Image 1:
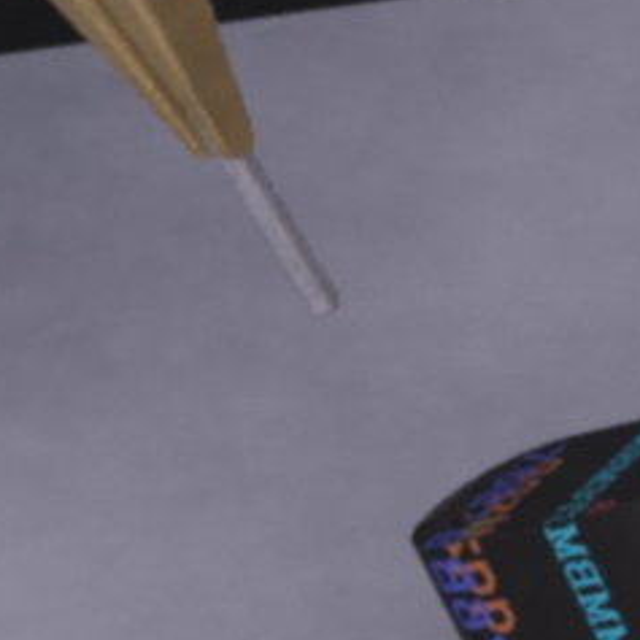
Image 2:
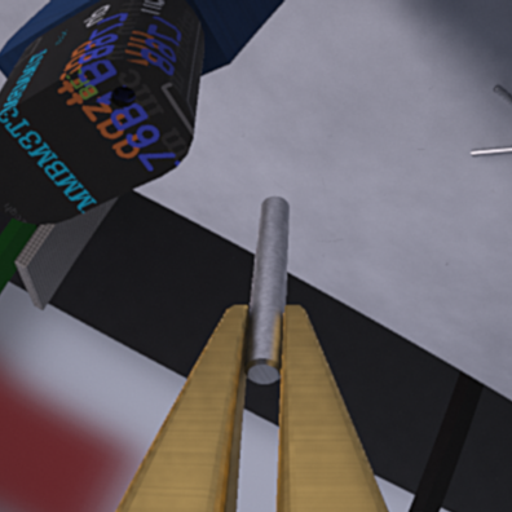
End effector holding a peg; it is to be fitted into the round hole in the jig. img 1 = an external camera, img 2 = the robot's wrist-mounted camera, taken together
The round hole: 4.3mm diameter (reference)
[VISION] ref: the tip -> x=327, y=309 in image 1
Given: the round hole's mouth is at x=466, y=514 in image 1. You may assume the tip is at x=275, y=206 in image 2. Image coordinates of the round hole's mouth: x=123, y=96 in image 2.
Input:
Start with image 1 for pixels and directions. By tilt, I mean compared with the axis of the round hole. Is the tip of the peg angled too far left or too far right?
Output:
Too far right

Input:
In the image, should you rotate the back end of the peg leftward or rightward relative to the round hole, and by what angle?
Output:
Rightward, 5°

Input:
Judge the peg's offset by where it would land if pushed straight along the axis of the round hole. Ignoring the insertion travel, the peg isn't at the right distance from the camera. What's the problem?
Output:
It's too far from the camera.

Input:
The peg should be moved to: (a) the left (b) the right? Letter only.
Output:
b

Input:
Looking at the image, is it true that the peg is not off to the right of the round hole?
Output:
Yes

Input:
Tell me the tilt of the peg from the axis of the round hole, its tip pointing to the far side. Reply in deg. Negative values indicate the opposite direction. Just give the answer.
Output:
7

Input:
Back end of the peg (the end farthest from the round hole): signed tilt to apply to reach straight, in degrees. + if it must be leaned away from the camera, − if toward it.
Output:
7°

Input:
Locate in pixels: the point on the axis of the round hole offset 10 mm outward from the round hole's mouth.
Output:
x=428, y=436

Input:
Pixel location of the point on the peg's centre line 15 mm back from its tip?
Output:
x=262, y=202

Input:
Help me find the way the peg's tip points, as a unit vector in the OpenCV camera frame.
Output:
[0.47, 0.78, 0.41]

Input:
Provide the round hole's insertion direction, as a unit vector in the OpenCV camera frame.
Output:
[0.42, 0.86, 0.29]

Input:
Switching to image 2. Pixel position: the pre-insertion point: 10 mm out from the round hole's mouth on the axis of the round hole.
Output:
x=113, y=130

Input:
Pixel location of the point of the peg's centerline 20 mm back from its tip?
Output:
x=268, y=304

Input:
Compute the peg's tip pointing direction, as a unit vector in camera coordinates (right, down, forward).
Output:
[0.00, -0.77, 0.64]

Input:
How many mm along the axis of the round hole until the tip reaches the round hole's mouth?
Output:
23 mm

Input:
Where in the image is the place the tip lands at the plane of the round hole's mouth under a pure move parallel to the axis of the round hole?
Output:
x=269, y=119

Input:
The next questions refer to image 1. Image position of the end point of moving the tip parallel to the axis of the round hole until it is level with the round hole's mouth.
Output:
x=413, y=480
